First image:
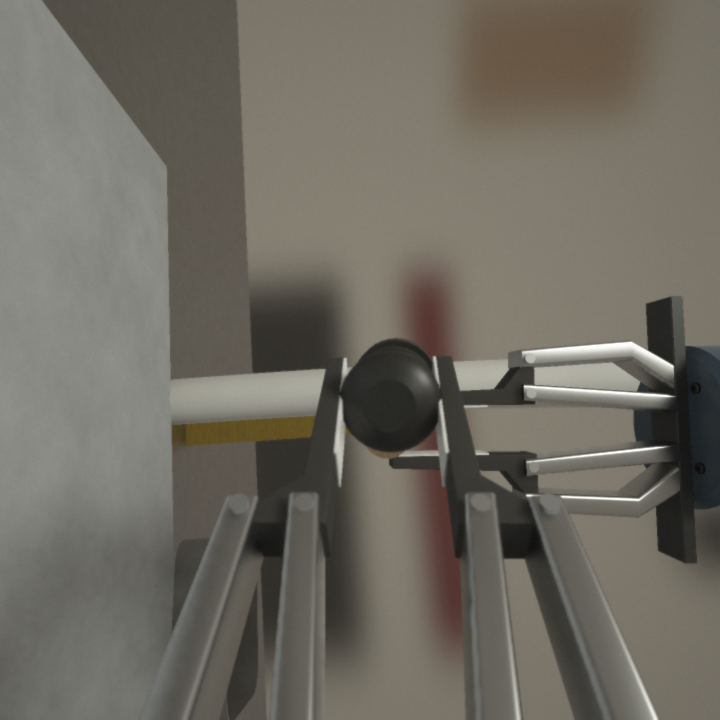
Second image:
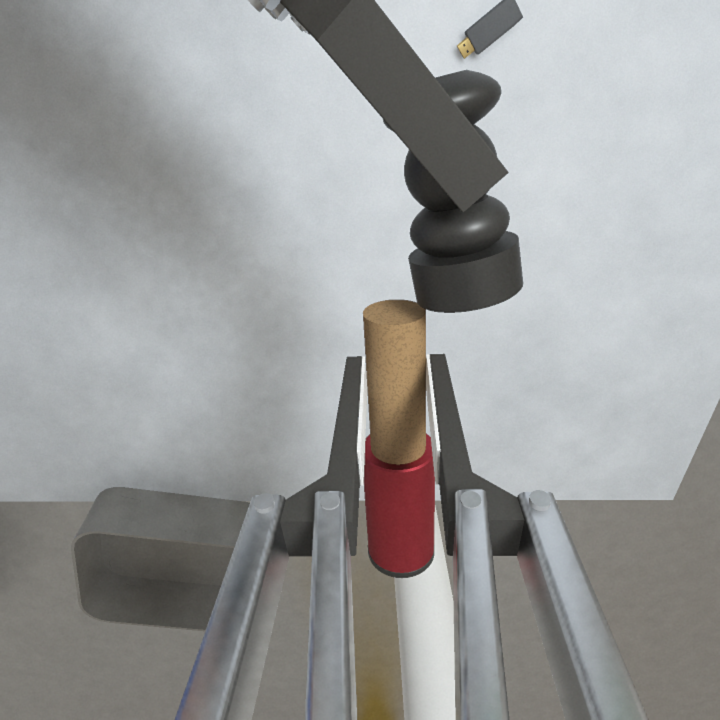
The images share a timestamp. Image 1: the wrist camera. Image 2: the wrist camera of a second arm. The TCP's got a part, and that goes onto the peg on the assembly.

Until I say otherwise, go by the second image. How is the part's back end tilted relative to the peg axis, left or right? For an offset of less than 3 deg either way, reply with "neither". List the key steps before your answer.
Leading end at (468, 291)
50 mm back along its center line: (440, 106)
If it were straight, that would be at (477, 101)
The difference has a component of 36.2 px left
At about 4.08 px/mm, that's 36.2 / 4.08 = 8.9 mm
Its back end leans asin(8.9 / 50) = 10° that way, so its leading end points right
=> Left
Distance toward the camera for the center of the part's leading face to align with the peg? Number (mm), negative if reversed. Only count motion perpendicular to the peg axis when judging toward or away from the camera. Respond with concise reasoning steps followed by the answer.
Leading end at (468, 291), peg at (394, 311)
Gap along the axis ≈ 7.2 mm
Pushed straight on, it lands at (467, 314)
Its miss has a component of 2.9 px toward the camera
Scale that way ≈ 1.34 px/mm
Offset = 2.9 / 1.34 = 2.2 mm
=> -2.2
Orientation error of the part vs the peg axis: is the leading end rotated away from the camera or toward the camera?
Toward
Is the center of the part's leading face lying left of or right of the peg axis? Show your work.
Leading end at (468, 291), peg at (394, 311)
Gap along the axis ≈ 7.2 mm
Pushed straight on, it lands at (467, 314)
Its miss has a component of 73.4 px right
Scale that way ≈ 3.32 px/mm
Offset = 73.4 / 3.32 = 22.1 mm
=> Right
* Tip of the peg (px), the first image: (387, 433)
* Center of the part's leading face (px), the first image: (396, 377)
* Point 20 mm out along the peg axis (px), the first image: (386, 437)
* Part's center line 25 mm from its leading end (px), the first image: (393, 388)
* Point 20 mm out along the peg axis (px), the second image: (392, 248)
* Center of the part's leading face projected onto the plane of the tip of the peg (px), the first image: (395, 378)
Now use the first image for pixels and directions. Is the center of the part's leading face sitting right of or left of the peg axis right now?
Right
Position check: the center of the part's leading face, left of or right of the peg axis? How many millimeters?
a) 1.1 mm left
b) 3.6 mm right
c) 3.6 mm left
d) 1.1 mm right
b
